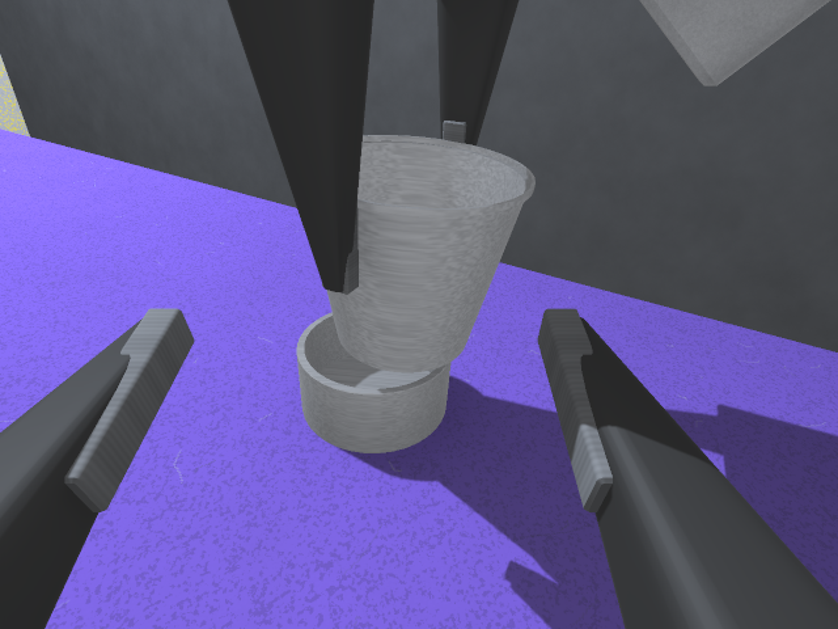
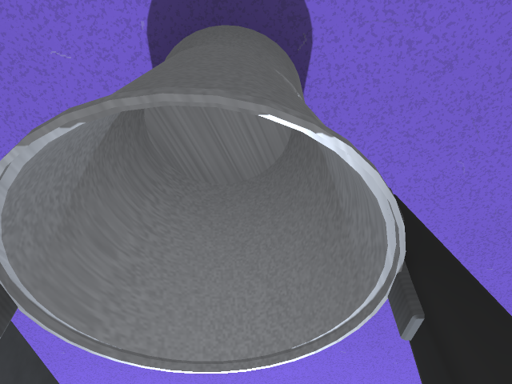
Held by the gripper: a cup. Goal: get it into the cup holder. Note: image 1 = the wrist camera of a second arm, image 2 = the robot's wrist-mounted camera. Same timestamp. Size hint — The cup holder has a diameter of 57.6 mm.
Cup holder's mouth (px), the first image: (375, 342)
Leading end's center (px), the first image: (403, 329)
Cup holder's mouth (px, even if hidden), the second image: (225, 137)
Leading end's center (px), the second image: (219, 123)
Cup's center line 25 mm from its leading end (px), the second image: (214, 165)
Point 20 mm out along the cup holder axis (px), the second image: (222, 170)
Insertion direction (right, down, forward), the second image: [0.00, -0.66, 0.75]
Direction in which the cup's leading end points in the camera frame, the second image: [-0.03, -0.63, 0.78]
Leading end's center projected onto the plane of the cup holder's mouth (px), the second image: (221, 109)
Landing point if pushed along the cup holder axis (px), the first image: (402, 350)
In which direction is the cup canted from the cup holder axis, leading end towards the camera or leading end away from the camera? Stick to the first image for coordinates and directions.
Away
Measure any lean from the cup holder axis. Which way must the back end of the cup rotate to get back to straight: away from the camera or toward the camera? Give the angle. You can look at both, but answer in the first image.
Away from the camera, 2.6°
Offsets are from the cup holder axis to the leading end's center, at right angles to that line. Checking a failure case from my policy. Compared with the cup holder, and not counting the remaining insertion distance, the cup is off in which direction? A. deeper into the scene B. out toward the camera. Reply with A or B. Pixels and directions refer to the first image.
B
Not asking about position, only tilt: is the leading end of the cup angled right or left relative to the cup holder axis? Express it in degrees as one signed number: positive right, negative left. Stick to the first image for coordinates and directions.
-1.2
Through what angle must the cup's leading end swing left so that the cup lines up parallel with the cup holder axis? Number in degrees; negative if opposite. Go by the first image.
-1.2
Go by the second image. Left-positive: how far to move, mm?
-2.9 mm
